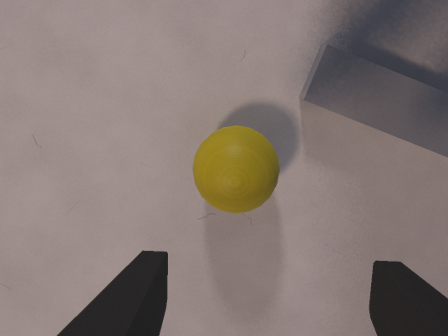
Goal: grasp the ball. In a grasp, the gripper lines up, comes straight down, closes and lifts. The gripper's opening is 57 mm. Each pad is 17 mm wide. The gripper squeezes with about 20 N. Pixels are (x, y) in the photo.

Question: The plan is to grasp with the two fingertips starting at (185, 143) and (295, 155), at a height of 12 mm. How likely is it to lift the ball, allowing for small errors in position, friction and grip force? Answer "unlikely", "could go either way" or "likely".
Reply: likely
